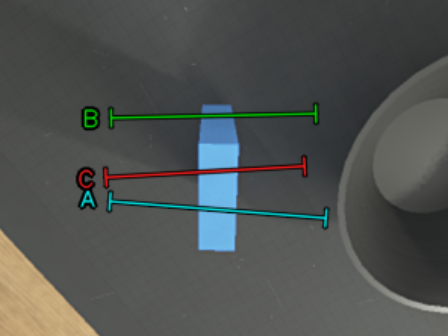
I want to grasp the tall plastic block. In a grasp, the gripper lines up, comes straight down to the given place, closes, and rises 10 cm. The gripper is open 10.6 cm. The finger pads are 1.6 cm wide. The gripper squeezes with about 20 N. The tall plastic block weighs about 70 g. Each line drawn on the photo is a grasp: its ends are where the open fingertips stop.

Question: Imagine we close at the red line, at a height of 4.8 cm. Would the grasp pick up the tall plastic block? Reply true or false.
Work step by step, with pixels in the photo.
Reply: Open fingertips: (105, 177) and (304, 166)
Way in: clear.
The fingers overlap it by 3.9 cm from their tips.
Width at the pads: 2.0 cm
Once gripped, the pads press on it head-on.
Weight: about 70 g
Center of mass: (216, 169), 0.0 cm horizontally from the middle of where it's gripped
The pads can hold that.
Answer: true
